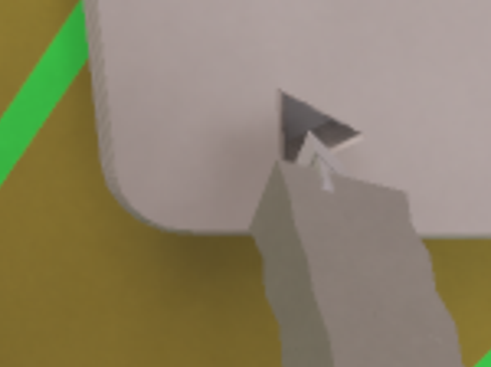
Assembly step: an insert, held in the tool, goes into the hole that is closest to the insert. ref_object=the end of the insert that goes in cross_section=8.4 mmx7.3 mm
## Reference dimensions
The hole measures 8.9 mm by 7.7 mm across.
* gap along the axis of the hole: 11 mm
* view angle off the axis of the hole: 30°
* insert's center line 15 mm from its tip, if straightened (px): (309, 266)
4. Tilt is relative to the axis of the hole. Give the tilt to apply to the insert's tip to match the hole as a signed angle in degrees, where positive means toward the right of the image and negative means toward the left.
+12°
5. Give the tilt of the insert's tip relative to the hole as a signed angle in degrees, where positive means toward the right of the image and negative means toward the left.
-12°
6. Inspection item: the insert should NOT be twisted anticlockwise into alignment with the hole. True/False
False
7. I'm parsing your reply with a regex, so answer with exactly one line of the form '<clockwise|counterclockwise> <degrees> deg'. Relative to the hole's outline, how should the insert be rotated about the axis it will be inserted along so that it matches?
counterclockwise 22 deg
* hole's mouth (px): (308, 135)
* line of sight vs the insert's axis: 33°
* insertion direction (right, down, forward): [0.00, -0.65, 0.76]
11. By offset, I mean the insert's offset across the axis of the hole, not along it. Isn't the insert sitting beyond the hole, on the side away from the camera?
No
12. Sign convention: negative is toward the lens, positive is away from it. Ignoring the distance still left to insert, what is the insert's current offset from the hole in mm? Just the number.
-3
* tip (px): (317, 173)
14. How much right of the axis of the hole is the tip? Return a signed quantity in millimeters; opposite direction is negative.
1
